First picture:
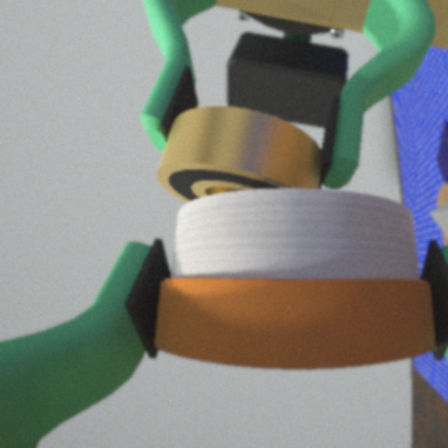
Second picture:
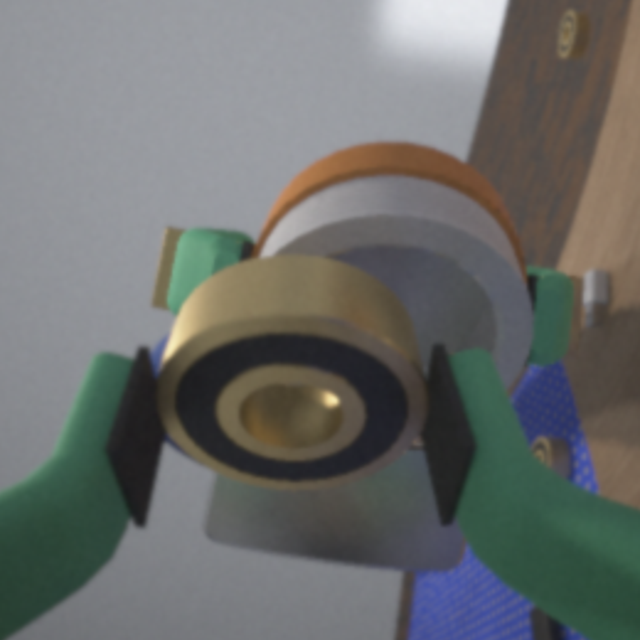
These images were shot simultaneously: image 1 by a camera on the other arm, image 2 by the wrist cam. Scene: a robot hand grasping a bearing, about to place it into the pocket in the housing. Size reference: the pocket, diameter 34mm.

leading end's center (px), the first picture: (235, 198)
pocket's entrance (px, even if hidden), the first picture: (295, 229)
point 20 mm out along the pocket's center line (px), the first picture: (296, 140)
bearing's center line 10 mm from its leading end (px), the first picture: (244, 156)
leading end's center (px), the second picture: (294, 354)
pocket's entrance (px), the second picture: (384, 345)
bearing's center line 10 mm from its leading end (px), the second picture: (291, 404)
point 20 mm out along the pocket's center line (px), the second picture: (378, 443)
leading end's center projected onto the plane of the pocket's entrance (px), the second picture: (302, 325)
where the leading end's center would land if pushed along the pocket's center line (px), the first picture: (232, 229)

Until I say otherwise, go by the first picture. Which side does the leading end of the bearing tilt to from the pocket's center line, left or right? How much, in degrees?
left, 7°

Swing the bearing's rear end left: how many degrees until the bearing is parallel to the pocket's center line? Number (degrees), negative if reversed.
7

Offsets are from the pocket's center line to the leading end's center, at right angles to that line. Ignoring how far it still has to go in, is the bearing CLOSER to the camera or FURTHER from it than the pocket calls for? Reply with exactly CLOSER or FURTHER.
FURTHER

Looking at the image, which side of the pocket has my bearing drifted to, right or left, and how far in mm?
Left, 12.4 mm

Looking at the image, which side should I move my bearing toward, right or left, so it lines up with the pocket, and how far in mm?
Right, 12.4 mm

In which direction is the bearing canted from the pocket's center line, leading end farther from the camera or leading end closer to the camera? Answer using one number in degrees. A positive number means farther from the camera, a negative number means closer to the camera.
1

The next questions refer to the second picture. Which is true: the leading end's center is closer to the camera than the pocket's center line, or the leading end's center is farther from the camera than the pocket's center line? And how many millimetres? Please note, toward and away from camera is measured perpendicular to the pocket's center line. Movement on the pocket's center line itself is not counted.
closer, 1.8 mm

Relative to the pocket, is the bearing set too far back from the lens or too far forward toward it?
Too far forward toward the lens, 1.8 mm.
